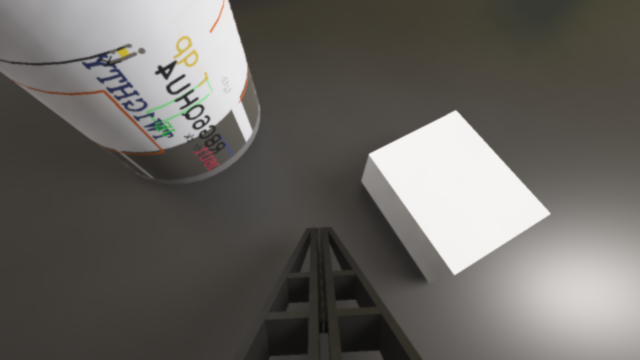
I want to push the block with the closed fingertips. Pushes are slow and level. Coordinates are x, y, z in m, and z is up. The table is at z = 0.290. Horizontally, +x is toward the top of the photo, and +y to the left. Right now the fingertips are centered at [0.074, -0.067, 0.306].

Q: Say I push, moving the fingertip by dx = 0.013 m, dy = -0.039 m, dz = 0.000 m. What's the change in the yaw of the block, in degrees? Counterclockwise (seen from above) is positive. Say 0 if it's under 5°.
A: 0

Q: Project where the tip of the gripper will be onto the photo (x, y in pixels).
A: [417, 199]
